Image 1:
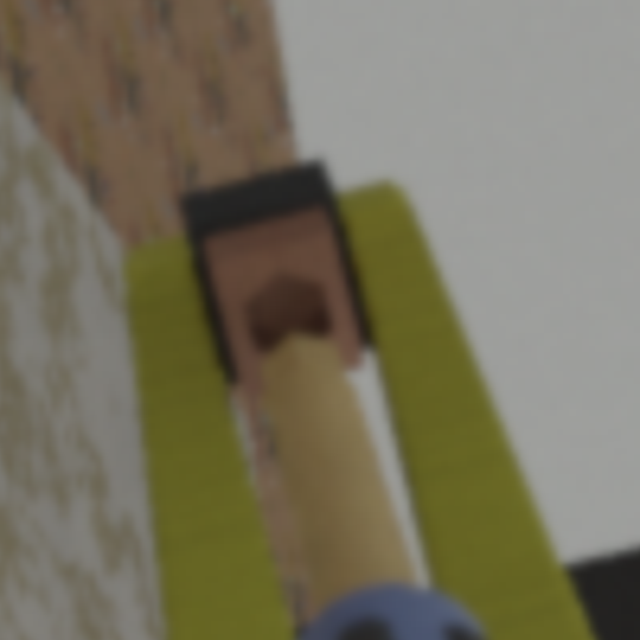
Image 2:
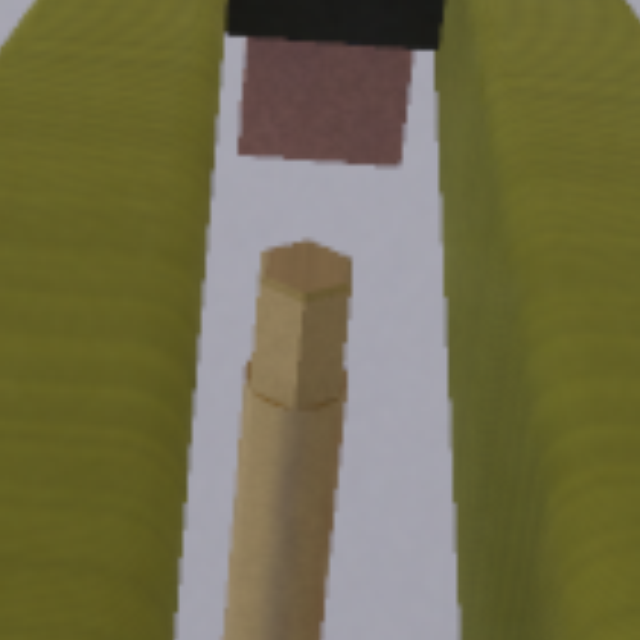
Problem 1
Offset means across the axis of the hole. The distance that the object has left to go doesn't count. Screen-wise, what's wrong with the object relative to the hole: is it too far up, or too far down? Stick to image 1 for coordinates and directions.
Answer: It's too far down on the screen.
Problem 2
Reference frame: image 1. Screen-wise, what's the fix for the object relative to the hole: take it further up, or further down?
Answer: Take it further up on the screen.
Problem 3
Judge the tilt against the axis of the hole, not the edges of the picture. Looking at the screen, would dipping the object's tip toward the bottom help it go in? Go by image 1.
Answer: Yes
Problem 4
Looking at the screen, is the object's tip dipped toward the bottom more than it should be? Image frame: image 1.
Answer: No
